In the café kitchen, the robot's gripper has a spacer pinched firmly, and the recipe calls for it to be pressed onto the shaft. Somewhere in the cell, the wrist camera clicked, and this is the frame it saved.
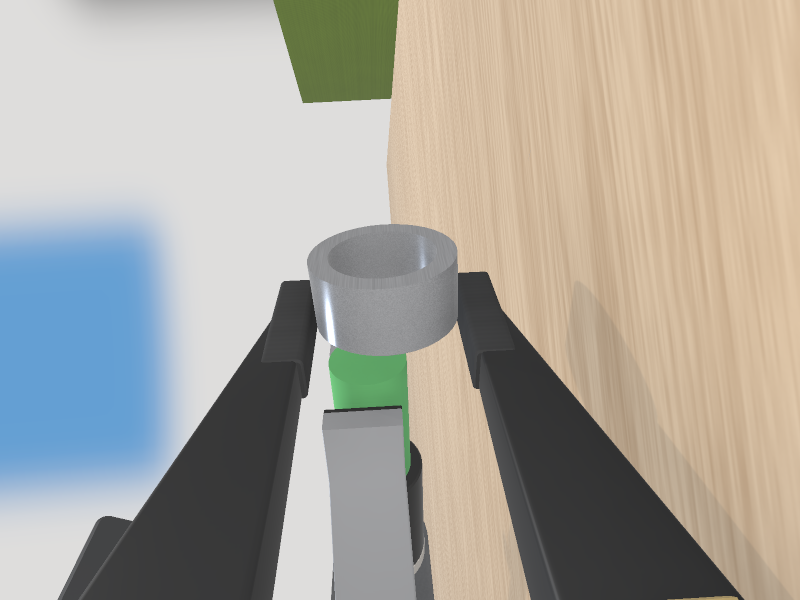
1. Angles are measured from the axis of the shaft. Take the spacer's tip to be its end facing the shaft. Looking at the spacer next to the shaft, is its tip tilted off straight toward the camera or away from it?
Its tip is tilted off toward the camera.

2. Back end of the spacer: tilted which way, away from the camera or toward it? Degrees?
Away from the camera, 1.8°

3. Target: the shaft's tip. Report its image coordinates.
(367, 359)

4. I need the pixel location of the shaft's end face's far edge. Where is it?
(366, 336)

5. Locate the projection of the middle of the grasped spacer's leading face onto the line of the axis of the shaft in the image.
(363, 313)

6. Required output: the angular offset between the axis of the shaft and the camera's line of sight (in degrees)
52.2

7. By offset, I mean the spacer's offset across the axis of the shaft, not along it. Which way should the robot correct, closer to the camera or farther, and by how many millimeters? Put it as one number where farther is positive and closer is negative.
+1.6 mm

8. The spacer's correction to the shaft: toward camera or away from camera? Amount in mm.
Away from camera, 1.6 mm.

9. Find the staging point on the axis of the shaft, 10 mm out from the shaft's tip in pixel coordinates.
(365, 331)

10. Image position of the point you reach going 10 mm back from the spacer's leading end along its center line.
(384, 282)

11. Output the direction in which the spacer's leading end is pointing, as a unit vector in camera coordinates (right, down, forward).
[0.06, 0.86, 0.50]

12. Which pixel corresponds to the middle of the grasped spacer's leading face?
(387, 315)

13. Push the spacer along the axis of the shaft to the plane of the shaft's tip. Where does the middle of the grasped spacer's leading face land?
(390, 361)
